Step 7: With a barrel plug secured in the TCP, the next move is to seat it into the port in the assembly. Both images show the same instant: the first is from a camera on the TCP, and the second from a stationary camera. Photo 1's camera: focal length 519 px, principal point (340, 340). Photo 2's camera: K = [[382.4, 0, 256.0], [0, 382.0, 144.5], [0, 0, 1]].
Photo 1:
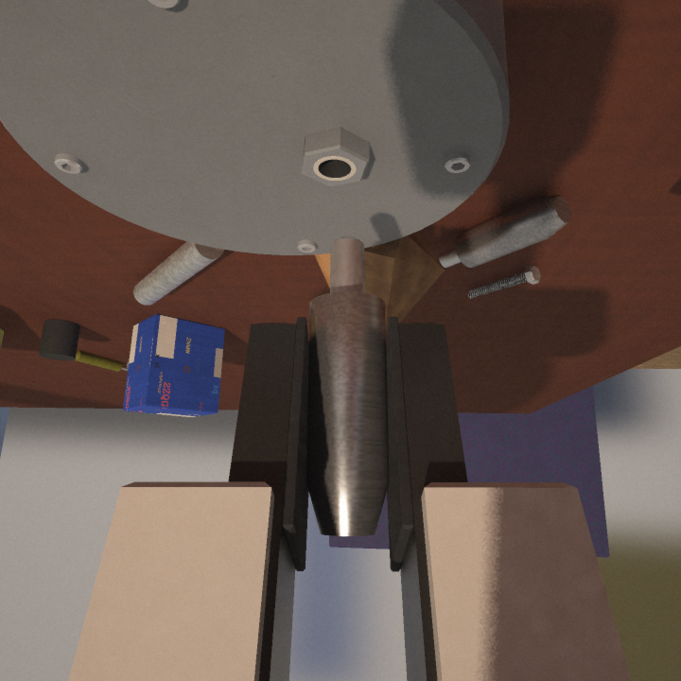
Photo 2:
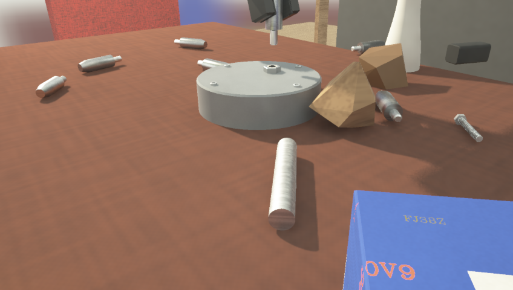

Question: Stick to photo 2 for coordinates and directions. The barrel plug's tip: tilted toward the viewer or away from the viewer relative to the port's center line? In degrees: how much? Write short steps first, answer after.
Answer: If it were straight, the barrel plug would be seen about 79° from end-on
It's seen about 80° from end-on
Its rear end leans 80 - 79 = 1° away from the viewer, so its tip points toward the viewer
Answer: Toward, 1°
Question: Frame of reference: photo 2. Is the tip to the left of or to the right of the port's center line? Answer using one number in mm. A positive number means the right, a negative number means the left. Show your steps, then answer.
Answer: Tip at (273, 44), port at (272, 66)
Gap along the axis ≈ 14.6 mm
Pushed straight in, it lands at (273, 65)
Its miss has a component of 1.3 px to the right
Scale that way ≈ 1.39 px/mm
Offset = 1.3 / 1.39 = 0.9 mm
Answer: +0.9
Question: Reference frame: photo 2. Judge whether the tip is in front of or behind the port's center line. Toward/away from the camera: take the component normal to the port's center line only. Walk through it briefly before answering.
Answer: Photo 2: tip at (273, 44), port at (272, 66)
Photo 1: tip at (347, 241), port at (334, 168)
Let g be the gap along the axis, d the offset away from photo 2's camera, and s the offset to the right in photo 2
s ≈ 1.0 mm
In photo 2 it looks 14.9 mm out along the axis: 0.97 g + 0.25 d = 14.9
In photo 1 it looks 11.2 mm out along the axis: 0.84 g - 0.46 d + 0.29 s = 11.2
Solving: g = 14.6 mm, d = 2.9 mm
Answer: Behind
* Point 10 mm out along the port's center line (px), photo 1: (333, 221)
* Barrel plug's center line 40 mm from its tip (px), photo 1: (347, 497)
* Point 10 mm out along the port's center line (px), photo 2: (272, 52)
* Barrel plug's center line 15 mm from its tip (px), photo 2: (273, 22)
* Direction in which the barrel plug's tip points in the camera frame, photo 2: [0.01, 0.91, 0.41]
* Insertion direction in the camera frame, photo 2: [0.02, 0.90, 0.44]
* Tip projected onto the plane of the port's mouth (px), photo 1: (349, 162)
